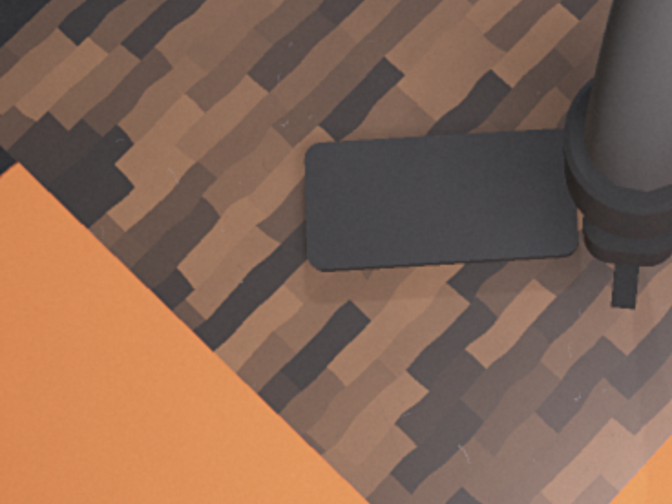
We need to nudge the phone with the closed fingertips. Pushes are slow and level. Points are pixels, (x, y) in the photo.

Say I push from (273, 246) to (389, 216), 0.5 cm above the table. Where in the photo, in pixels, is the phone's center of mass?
(441, 199)

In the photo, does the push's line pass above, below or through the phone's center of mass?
Through it

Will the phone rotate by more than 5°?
No.
